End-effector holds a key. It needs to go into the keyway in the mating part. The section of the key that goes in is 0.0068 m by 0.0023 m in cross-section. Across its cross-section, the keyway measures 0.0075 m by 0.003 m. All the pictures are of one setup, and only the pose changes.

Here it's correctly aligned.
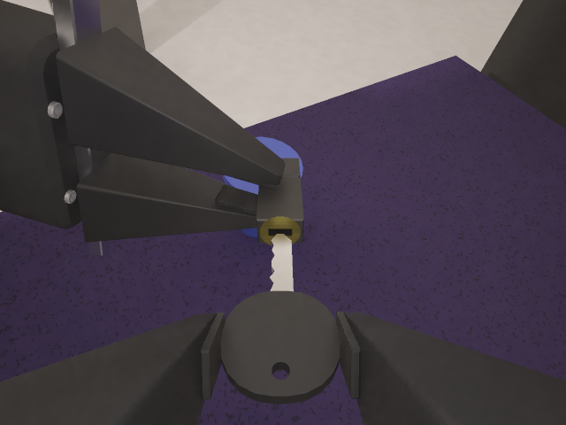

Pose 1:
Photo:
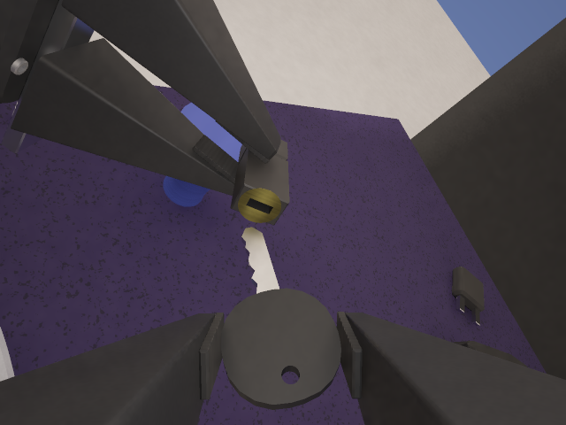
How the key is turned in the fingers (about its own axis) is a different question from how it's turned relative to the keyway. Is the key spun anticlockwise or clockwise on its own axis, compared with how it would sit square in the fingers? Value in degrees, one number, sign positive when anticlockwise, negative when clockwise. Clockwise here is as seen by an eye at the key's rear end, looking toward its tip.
-1
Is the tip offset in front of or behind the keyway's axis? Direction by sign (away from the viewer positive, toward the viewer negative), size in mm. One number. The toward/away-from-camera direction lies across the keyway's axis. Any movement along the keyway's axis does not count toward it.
7.1
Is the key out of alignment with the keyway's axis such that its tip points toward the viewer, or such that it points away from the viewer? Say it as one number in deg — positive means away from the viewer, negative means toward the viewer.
-6
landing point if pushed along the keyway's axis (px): [249, 223]
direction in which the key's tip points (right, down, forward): [-0.26, -0.69, 0.67]
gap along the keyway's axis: 3.0 mm

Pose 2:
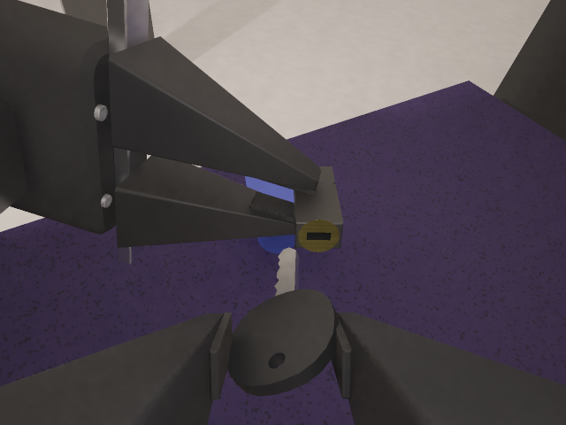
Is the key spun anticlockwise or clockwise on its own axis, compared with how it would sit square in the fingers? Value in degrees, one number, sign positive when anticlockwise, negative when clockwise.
25
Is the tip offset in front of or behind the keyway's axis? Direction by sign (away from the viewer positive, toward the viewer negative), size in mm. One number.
5.2
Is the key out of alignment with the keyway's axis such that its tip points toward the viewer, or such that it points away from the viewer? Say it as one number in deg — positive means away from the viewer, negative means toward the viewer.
7
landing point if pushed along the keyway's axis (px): [287, 250]
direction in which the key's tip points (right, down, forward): [0.05, -0.46, 0.89]
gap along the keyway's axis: 0.3 mm

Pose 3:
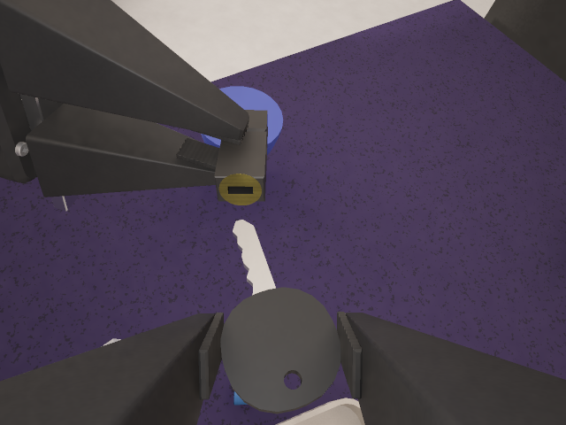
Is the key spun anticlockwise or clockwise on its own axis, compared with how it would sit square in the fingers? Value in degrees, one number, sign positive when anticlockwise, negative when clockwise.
-2
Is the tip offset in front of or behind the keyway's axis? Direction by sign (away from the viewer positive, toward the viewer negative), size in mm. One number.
3.3
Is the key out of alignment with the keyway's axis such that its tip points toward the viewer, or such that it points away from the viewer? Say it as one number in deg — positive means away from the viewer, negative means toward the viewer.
-7
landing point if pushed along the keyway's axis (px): [241, 198]
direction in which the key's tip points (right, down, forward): [-0.33, -0.78, 0.53]
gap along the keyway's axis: 10.1 mm

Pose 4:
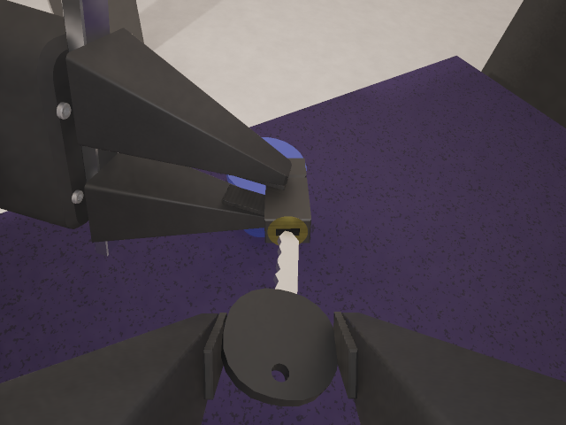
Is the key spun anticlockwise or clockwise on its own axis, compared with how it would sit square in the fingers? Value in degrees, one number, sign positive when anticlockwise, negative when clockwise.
-16
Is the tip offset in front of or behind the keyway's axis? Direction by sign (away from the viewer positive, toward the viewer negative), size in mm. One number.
-1.6
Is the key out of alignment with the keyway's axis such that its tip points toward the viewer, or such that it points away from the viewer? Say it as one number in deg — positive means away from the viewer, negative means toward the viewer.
-2
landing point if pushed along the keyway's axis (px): [287, 228]
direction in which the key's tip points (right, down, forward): [0.05, -0.65, 0.76]
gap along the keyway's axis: 2.7 mm

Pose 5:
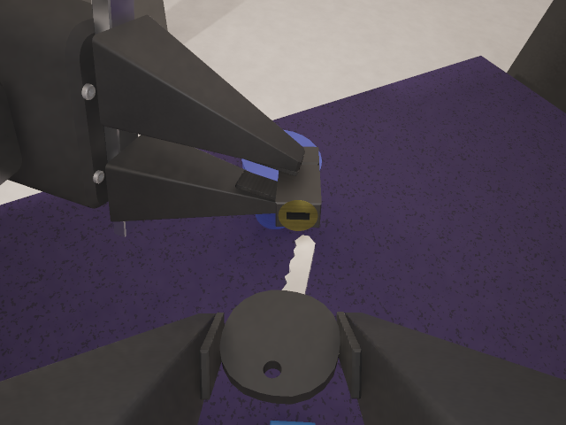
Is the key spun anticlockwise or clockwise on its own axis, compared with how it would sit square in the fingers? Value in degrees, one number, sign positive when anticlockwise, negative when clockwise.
1
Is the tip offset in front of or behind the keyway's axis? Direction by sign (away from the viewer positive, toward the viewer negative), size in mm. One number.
2.2
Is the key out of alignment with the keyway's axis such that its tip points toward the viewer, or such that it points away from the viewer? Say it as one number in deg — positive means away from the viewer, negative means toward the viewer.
0
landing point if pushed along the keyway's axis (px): [305, 221]
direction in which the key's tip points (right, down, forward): [0.21, -0.60, 0.77]
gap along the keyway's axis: 8.2 mm

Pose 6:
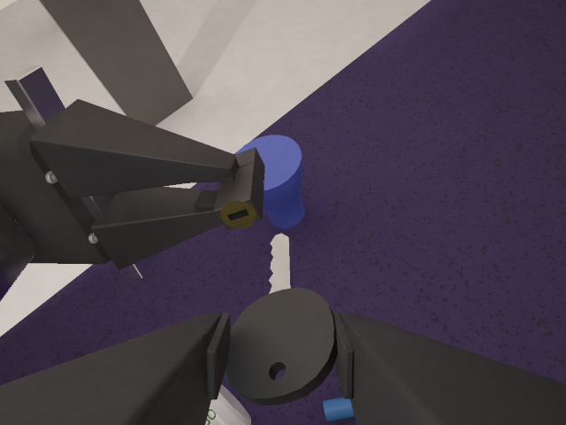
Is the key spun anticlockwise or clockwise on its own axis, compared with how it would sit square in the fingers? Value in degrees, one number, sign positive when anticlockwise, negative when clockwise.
23
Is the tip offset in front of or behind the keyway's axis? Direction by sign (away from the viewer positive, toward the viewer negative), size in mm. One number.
-8.2
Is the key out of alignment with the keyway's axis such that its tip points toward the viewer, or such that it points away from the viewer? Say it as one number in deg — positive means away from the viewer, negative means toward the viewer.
0
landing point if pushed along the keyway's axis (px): [279, 199]
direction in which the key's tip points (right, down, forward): [-0.01, -0.62, 0.79]
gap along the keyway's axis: 19.6 mm

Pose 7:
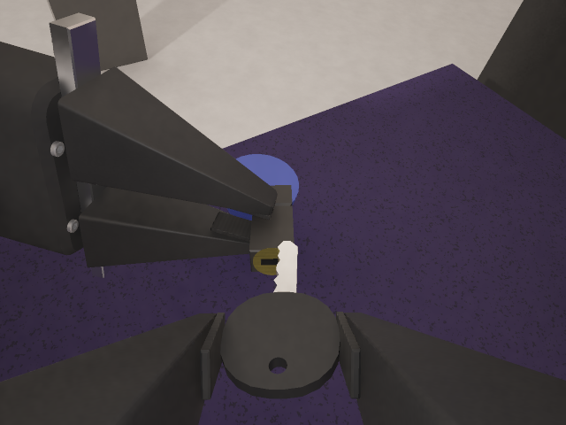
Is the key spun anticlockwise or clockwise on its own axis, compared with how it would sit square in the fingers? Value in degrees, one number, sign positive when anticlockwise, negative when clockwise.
4
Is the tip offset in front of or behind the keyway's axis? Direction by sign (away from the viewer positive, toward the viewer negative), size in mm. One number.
-8.4
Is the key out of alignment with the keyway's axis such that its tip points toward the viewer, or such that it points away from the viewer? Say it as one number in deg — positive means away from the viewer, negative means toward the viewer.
6
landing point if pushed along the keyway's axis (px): [287, 243]
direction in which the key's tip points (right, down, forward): [0.05, -0.54, 0.84]
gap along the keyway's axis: 0.3 mm
